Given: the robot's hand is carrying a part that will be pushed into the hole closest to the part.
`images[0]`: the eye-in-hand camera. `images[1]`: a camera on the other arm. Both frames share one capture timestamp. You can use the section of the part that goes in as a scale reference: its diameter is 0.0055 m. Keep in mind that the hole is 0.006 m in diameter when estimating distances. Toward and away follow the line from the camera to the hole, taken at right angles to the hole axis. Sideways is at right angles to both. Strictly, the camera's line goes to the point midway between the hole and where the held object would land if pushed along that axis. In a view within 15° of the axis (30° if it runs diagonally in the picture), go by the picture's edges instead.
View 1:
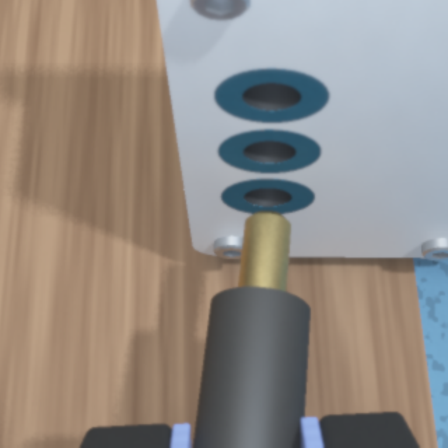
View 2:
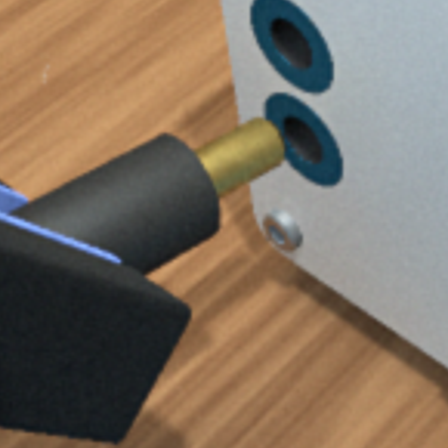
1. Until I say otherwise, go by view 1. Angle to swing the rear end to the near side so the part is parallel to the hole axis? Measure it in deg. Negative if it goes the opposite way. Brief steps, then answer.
Tip at (268, 218)
20 mm back along its center line: (253, 389)
If it were straight, that would be at (267, 396)
The difference has a component of 4.6 px to the near side
At about 2.04 px/mm, that's 4.6 / 2.04 = 2.3 mm
Its rear end leans asin(2.3 / 20) = 7° that way, so its tip points to the far side
So: -7

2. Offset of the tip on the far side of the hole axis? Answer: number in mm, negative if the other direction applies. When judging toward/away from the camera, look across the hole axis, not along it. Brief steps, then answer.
View 1: tip at (268, 218), hole at (267, 197)
View 2: tip at (273, 138), hole at (302, 139)
Let g be the gap along the axis, d the offset away from view 1's camera, and s the offset to the right in view 1
s ≈ 0.1 mm
In view 1 it looks 2.4 mm out along the axis: 0.92 g + 0.38 d = 2.4
In view 2 it looks -2.0 mm across the axis (down is positive): 0.64 d + 0.77 s = -2.0
Solving: g = 3.9 mm, d = -3.2 mm
So: -3.2

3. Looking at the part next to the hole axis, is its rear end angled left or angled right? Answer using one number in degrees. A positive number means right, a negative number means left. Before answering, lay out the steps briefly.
Tip at (268, 218)
20 mm back along its center line: (253, 389)
If it were straight, that would be at (267, 396)
The difference has a component of 14.6 px left
At about 9.44 px/mm, that's 14.6 / 9.44 = 1.5 mm
Its rear end leans asin(1.5 / 20) = 4° that way, so its tip points right
So: -4

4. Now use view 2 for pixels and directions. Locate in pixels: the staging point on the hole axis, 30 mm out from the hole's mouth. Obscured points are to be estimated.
(77, 315)

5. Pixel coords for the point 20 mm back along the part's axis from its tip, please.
(108, 228)

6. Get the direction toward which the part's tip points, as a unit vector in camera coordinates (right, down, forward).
[0.75, -0.36, 0.56]

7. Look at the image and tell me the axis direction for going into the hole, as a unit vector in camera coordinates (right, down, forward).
[0.69, -0.48, 0.54]

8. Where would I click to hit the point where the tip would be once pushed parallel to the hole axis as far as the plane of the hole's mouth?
(300, 117)

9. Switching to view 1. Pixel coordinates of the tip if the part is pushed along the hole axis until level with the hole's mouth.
(268, 186)
